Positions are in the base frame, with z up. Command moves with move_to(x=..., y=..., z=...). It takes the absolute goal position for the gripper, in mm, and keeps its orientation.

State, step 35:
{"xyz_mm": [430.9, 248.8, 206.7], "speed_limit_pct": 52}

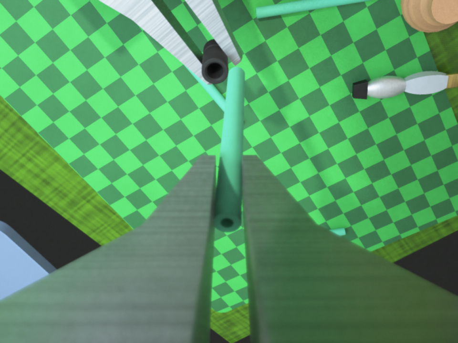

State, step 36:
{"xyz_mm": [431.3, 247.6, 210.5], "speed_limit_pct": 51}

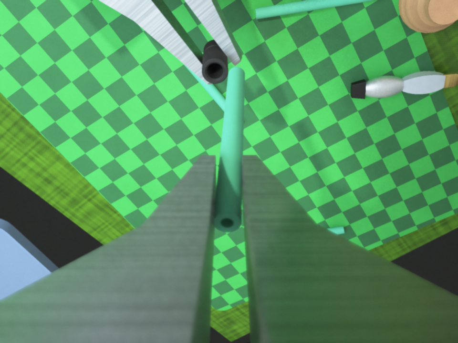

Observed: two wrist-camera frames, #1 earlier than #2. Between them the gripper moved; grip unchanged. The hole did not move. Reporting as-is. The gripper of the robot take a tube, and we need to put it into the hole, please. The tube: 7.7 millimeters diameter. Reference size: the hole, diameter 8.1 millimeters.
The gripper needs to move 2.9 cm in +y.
move_to(x=431.3, y=276.6, z=210.5)
